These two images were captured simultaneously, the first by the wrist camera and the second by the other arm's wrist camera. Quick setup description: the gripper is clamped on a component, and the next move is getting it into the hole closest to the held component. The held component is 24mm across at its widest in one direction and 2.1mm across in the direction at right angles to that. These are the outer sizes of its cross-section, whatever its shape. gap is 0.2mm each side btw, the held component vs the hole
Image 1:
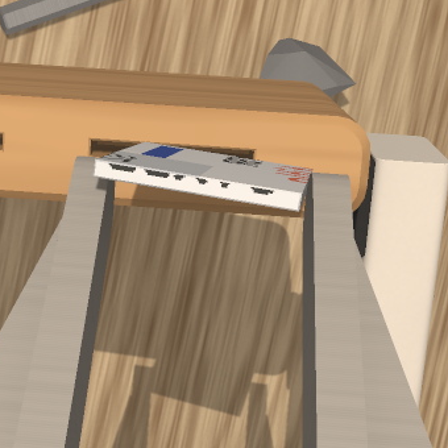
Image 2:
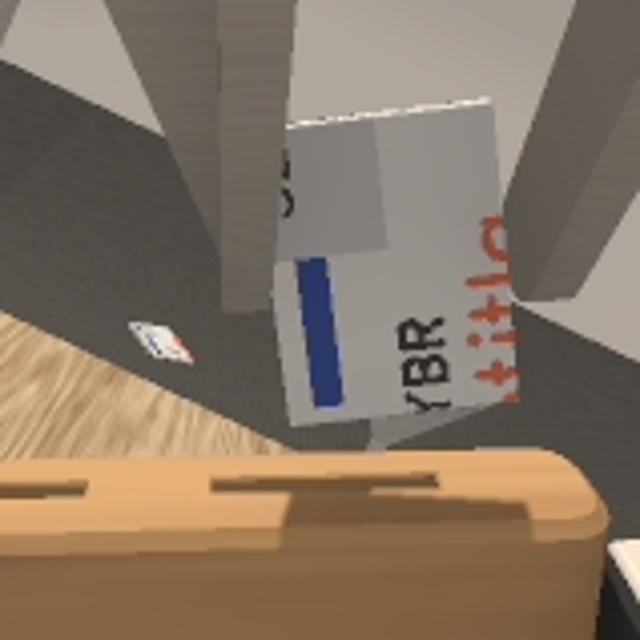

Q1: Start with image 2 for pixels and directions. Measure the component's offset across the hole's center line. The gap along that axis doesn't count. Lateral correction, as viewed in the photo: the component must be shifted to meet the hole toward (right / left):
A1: Left
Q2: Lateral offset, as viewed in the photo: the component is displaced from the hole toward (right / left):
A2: Right
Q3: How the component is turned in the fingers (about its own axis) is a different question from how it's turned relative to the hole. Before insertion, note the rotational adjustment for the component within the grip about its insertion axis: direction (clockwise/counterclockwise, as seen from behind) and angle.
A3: Counterclockwise, 5°
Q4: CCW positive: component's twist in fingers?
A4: -5°
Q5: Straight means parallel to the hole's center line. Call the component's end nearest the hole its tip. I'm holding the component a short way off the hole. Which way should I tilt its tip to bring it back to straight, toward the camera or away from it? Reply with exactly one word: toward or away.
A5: away
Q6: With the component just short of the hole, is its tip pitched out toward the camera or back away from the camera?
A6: Out toward the camera
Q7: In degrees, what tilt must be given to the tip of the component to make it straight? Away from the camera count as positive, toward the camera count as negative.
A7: +2°
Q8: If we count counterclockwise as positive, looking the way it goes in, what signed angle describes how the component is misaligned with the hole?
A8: -4°
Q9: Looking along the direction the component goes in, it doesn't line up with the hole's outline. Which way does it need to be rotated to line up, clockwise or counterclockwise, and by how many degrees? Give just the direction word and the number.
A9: counterclockwise 4
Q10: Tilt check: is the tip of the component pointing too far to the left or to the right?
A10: right
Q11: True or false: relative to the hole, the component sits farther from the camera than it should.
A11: True
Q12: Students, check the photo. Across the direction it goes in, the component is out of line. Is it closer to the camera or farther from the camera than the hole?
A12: Farther
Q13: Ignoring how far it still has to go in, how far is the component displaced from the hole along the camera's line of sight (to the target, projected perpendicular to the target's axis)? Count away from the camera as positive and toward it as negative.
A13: +2 mm
